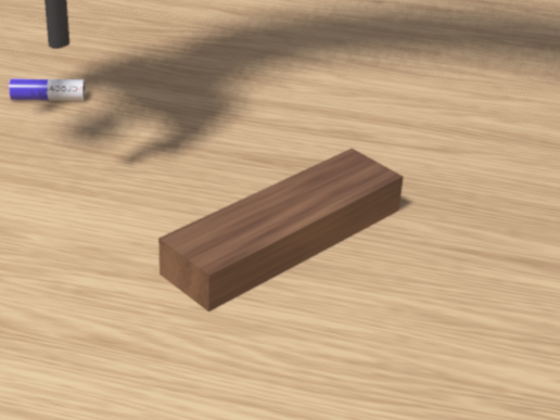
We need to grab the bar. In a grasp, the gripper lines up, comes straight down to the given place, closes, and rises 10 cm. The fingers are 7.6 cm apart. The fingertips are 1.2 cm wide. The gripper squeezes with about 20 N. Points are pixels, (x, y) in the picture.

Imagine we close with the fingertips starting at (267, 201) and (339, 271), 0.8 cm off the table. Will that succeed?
Yes.
